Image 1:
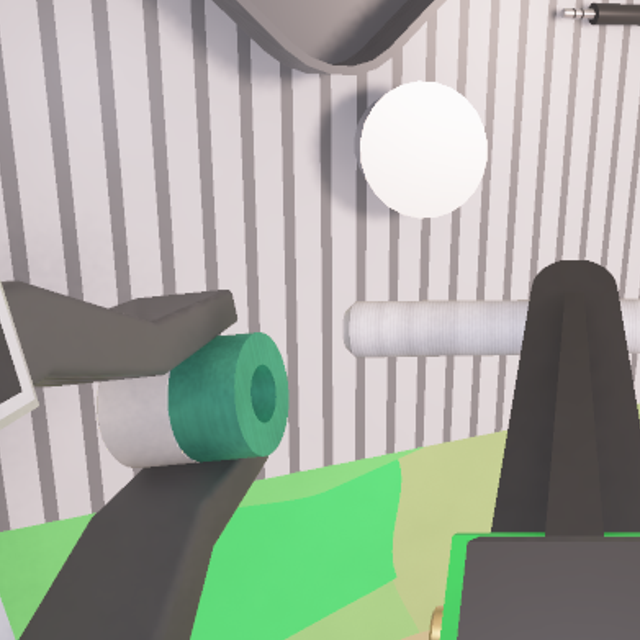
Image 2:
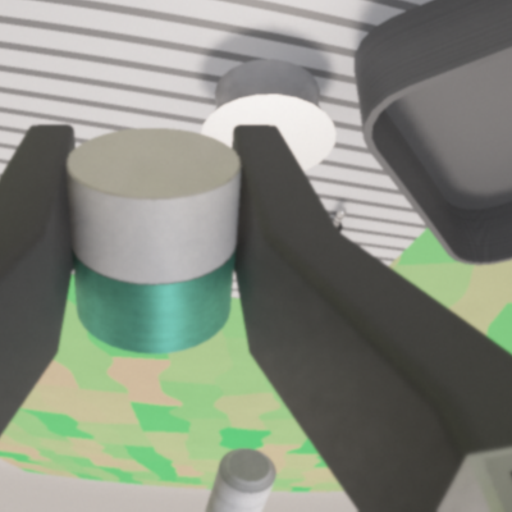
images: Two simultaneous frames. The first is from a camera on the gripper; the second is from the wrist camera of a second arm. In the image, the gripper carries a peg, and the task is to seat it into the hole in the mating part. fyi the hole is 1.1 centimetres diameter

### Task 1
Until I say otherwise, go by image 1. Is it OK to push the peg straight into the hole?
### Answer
No. Tilt the peg's back end 4° up in the image and 5° towards the camera, pivoting on its tip. Move the peg 9.9 mm down in the image and 17.9 mm away from the camera. Then slide it straight in.

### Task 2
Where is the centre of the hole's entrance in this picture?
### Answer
(263, 393)

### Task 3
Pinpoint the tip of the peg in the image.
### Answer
(347, 329)

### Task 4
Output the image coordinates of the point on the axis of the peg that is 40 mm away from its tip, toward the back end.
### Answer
(588, 326)

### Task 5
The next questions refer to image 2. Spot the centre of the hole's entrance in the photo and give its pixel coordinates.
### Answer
(153, 303)

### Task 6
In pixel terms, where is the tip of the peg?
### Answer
(249, 465)

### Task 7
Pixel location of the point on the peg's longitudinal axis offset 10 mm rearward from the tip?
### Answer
(237, 498)

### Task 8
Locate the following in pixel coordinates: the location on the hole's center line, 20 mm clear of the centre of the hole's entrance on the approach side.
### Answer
(153, 396)

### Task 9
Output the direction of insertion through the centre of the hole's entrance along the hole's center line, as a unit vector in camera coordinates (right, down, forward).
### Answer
[0.00, -0.91, -0.41]

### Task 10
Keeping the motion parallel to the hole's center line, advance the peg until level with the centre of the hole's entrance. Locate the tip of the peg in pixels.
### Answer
(264, 362)

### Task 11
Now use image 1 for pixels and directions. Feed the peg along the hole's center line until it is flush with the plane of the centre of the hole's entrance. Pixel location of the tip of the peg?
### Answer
(212, 341)

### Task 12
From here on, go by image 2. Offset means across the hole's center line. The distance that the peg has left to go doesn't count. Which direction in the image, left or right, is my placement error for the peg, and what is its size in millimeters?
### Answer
Right, 16.4 mm

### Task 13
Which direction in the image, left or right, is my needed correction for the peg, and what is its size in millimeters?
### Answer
Left, 16.4 mm
